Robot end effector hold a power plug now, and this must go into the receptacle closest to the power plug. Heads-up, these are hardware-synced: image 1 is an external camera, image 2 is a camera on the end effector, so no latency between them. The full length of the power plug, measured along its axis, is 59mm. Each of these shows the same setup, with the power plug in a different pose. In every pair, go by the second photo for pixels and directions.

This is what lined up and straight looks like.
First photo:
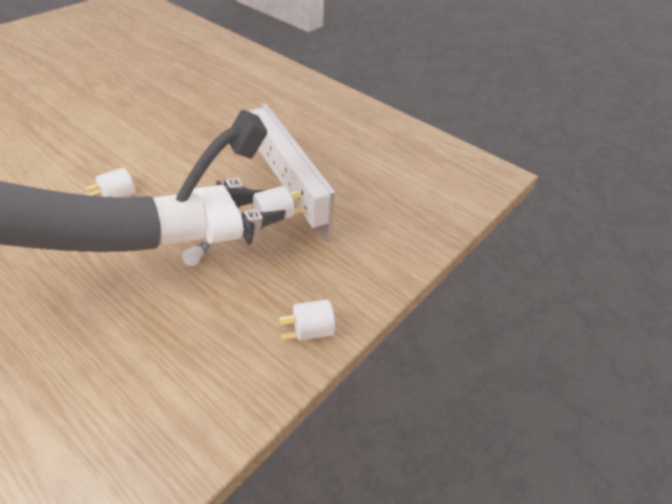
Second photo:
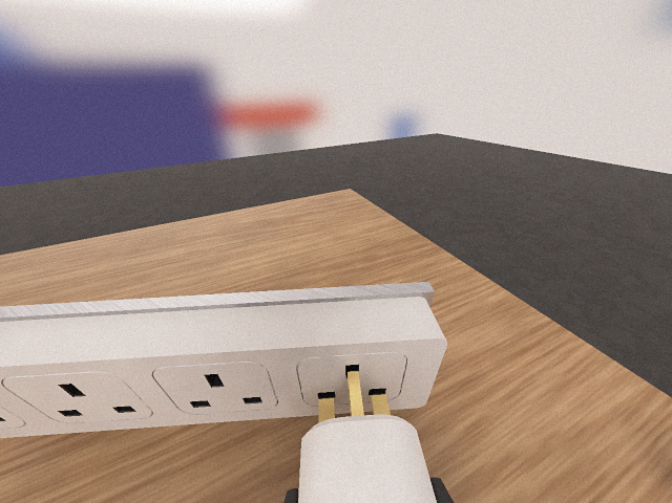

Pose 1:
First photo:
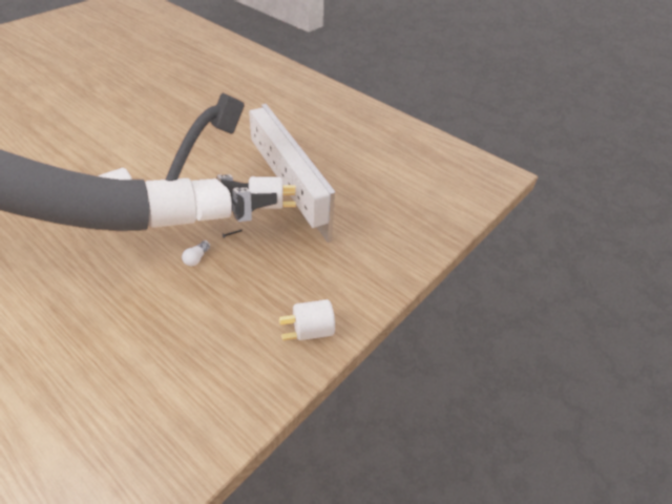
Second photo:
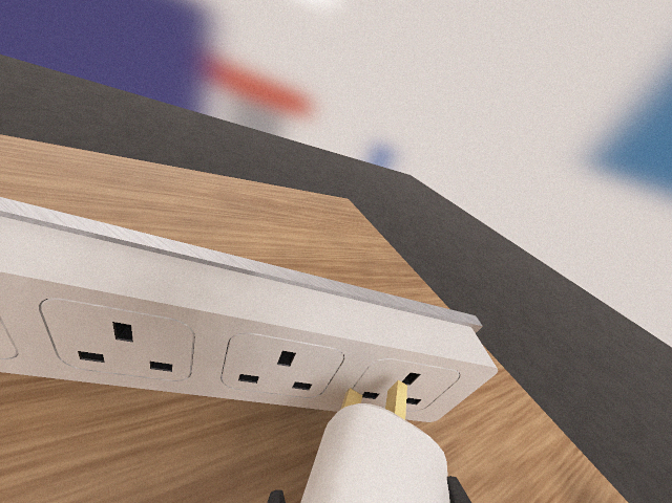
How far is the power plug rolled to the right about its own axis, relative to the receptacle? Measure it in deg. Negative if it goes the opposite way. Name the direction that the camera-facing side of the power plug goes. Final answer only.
3

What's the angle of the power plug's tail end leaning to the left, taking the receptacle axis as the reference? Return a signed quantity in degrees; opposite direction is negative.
18

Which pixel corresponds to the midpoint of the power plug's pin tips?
[387, 396]

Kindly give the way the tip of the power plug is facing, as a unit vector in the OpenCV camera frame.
[0.30, -0.39, 0.87]
